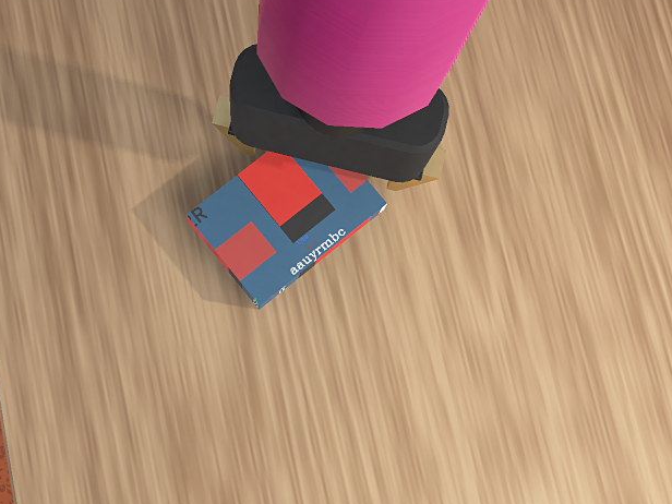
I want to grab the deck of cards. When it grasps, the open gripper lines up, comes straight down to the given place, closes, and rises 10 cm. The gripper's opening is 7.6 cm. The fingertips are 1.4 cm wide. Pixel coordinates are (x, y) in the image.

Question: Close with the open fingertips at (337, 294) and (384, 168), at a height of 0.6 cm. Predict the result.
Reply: It slips out as the fingers close.
